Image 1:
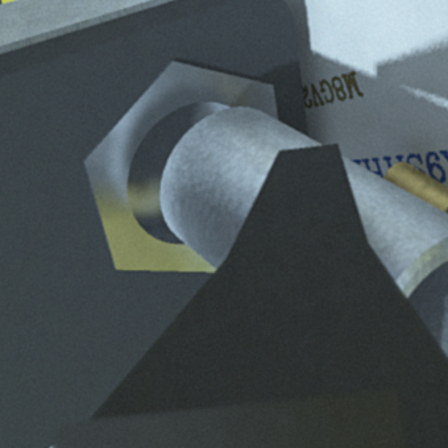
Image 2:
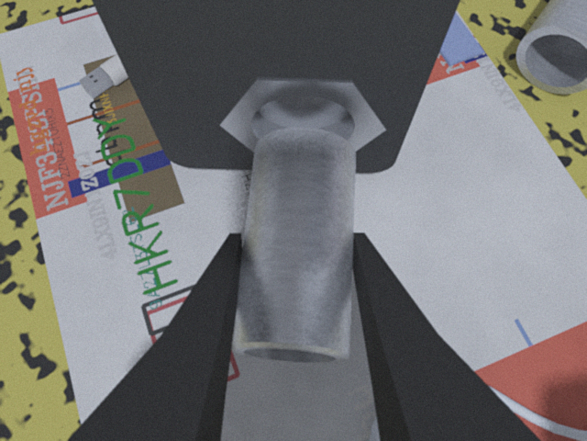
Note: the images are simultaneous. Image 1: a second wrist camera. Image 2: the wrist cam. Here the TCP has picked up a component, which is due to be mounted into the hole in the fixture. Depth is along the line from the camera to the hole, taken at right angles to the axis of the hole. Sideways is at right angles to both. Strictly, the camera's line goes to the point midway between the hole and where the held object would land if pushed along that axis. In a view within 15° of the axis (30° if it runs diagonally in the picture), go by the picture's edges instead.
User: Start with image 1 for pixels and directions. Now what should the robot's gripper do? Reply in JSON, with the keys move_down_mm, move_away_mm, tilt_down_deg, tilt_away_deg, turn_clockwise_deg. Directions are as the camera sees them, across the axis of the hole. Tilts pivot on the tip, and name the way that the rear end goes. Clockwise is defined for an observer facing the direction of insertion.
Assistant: {"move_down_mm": 3.2, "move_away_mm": -1.2, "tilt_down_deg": -2, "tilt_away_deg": -2, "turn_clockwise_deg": 0}
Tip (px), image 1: (227, 179)
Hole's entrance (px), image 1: (196, 175)
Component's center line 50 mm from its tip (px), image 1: (364, 273)
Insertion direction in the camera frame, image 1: [-0.62, -0.35, 0.70]
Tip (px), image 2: (305, 155)
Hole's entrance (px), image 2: (302, 127)
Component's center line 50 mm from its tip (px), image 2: (294, 289)
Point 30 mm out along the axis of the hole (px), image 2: (300, 202)
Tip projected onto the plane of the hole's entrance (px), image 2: (305, 132)
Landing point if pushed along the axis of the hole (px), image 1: (206, 166)
